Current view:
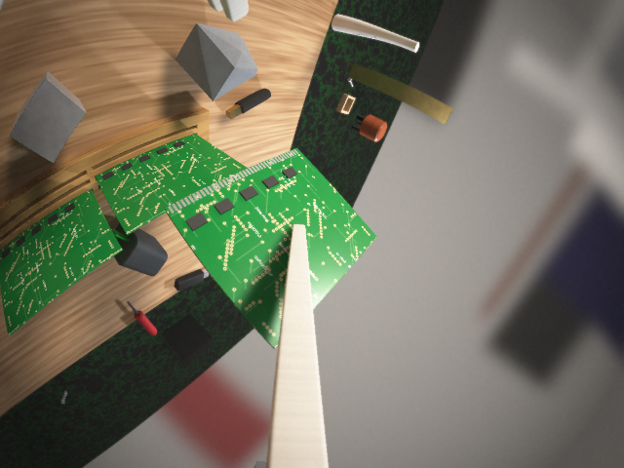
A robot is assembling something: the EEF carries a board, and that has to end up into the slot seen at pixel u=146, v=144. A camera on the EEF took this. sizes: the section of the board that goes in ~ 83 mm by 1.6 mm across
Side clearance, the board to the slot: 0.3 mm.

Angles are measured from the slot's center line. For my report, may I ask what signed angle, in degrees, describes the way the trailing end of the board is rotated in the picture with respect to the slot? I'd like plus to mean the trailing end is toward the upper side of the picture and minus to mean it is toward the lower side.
-12°
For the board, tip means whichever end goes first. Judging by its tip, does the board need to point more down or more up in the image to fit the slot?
down
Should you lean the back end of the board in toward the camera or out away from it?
toward
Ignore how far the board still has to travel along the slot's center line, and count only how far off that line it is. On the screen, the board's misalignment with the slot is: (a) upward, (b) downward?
(a) upward
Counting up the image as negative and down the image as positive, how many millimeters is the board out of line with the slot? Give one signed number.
-21.0 mm
